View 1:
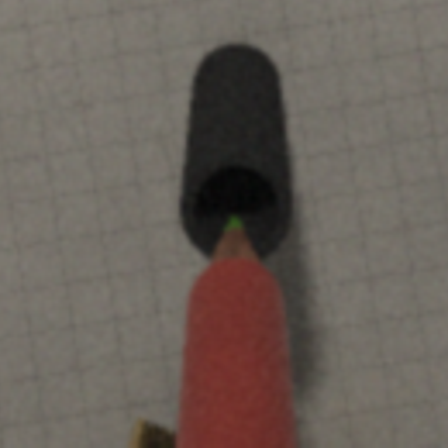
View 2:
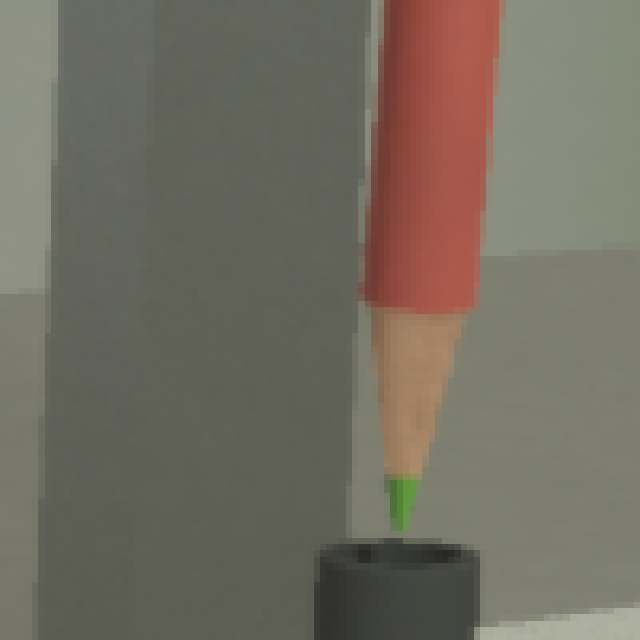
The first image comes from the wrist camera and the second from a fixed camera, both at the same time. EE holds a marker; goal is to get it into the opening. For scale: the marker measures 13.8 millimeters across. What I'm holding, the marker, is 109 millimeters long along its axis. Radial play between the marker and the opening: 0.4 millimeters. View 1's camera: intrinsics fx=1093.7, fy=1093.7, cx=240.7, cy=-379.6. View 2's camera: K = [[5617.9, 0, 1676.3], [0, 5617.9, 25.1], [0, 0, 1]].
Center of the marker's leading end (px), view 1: (234, 221)
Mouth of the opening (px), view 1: (236, 209)
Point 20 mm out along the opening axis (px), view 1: (236, 276)
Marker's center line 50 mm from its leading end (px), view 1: (236, 399)
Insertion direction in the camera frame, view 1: [0.00, 0.03, 1.00]
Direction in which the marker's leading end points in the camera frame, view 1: [-0.01, 0.12, 0.99]
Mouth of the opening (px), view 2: (399, 553)
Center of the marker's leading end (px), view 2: (399, 531)
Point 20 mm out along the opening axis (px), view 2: (406, 389)
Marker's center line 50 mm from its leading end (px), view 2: (432, 124)
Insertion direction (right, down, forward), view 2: [-0.06, 0.99, 0.09]
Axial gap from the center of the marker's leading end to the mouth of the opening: 2.6 mm
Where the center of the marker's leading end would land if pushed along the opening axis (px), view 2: (398, 552)
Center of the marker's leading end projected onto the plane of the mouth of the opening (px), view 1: (234, 214)
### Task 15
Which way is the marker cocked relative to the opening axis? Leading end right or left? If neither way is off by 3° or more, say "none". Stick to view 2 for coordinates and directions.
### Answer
none
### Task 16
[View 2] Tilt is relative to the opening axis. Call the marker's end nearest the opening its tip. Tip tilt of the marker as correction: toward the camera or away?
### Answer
As correction, the tip should be tilted 4.5° toward the camera.
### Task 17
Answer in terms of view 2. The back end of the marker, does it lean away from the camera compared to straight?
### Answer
No
